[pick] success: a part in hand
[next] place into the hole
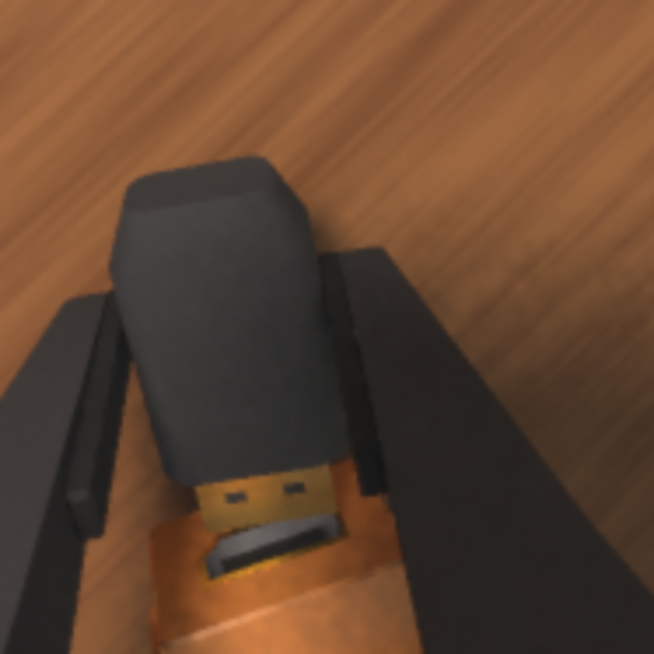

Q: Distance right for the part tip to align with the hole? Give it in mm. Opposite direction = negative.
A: -0.9
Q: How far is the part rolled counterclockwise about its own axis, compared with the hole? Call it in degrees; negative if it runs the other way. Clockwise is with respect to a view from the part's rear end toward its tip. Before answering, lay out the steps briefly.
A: Across its tip, its midline runs from [207, 515] to [335, 496]
Matched to the hole, that would run from [208, 527] to [332, 484]
So it's rolled about 12° clockwise
=> -12
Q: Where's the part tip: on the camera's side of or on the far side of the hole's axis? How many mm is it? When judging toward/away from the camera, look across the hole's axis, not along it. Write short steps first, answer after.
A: Tip at [271, 506], hole at [271, 540]
Gap along the axis ≈ 1.8 mm
Pushed straight in, it lands at [275, 521]
Its miss has a component of 17.2 px away from the camera
Scale that way ≈ 7.04 px/mm
Offset = 17.2 / 7.04 = 2.4 mm
=> Far side, 2.4 mm
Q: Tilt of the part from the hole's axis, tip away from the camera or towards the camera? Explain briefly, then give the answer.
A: If it were straight, the part would be seen about 52° from end-on
It's seen about 43° from end-on
Its rear end leans 52 - 43 = 9° towards the camera, so its tip points away from the camera
=> Away
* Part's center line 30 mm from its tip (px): [216, 268]
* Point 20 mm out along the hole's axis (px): [229, 364]
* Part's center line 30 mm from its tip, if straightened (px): [210, 244]
